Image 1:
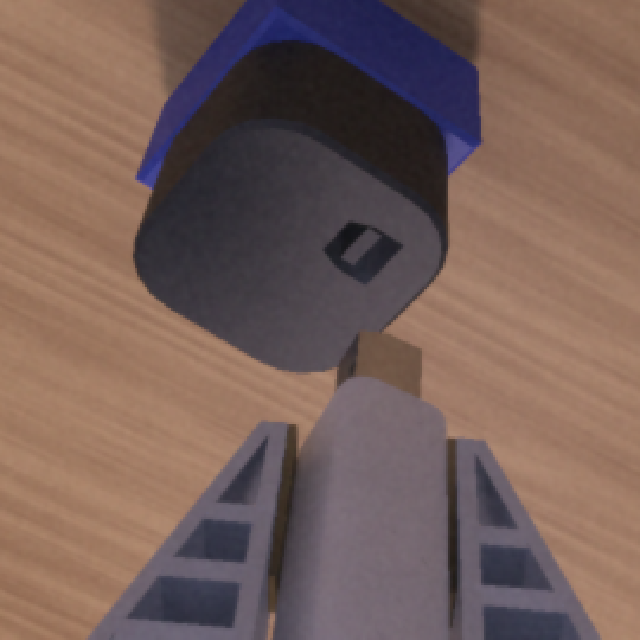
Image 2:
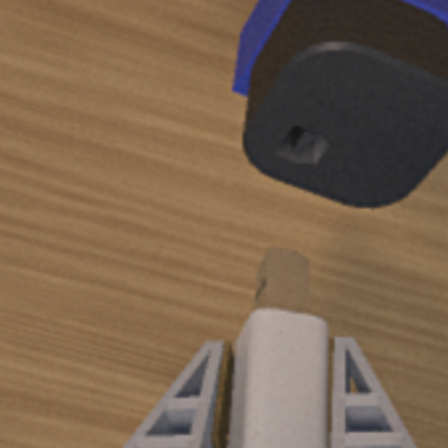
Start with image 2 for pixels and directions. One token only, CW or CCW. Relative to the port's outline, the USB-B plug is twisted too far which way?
CCW
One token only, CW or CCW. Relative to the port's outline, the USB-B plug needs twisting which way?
CW
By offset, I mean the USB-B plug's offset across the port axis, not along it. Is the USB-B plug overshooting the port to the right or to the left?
left
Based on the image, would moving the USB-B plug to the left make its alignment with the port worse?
Yes
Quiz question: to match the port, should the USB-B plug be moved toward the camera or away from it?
Toward it
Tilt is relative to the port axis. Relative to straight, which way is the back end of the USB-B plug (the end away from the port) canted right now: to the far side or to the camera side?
Far side
